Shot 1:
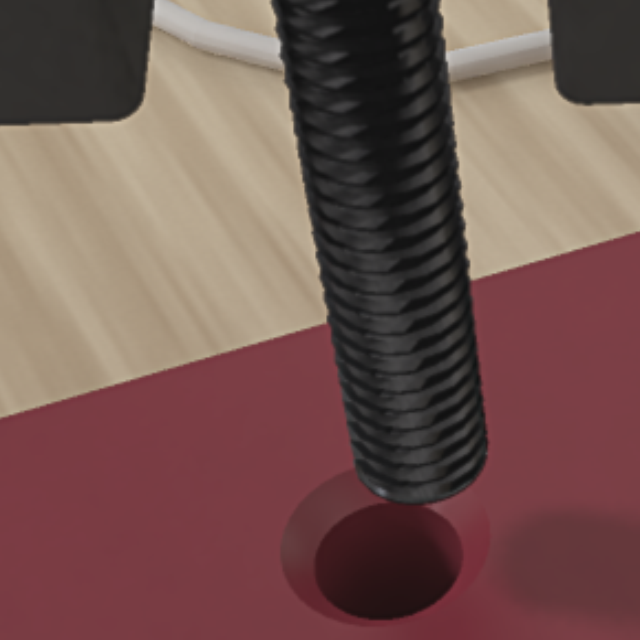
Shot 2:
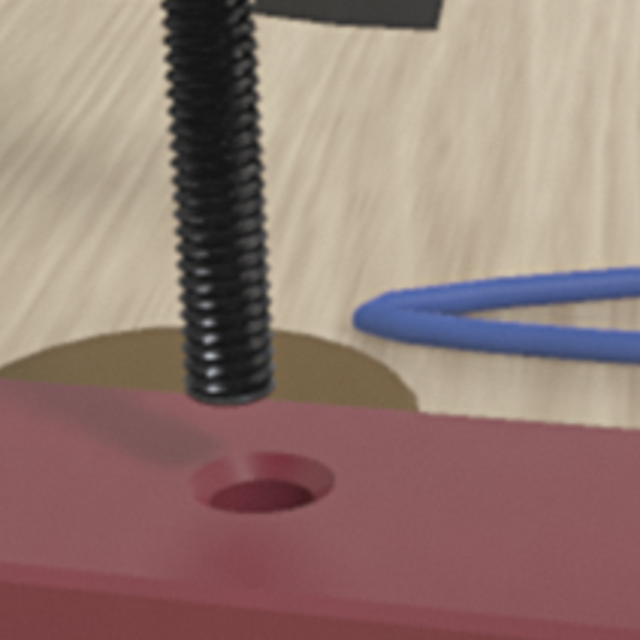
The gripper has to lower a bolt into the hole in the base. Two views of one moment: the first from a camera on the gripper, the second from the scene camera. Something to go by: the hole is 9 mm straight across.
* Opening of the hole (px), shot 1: (385, 541)
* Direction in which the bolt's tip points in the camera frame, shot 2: [0.08, 0.94, 0.32]
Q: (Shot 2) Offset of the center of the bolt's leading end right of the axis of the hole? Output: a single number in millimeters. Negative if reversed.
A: -2.1
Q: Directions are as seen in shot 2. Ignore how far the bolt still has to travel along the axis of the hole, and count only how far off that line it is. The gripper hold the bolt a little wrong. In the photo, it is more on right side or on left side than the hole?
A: Left side
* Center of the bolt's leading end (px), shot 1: (421, 456)
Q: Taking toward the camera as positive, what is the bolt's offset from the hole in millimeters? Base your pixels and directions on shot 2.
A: -2.0 mm
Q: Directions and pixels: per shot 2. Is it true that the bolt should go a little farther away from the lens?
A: No
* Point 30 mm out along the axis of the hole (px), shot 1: (322, 165)
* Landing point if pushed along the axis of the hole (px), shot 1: (433, 541)
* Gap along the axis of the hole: 7.8 mm
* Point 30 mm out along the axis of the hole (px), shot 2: (242, 146)
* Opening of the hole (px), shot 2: (261, 482)
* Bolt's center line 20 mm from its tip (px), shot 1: (384, 198)
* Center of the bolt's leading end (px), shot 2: (230, 390)
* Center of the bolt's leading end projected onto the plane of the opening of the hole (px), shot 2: (235, 474)
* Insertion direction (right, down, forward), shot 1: [0.02, 0.73, 0.69]
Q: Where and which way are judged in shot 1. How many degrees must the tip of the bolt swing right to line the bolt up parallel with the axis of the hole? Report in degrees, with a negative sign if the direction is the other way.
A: 0
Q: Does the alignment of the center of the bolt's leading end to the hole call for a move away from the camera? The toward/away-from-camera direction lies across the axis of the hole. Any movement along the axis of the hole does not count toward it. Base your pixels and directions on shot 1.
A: Yes
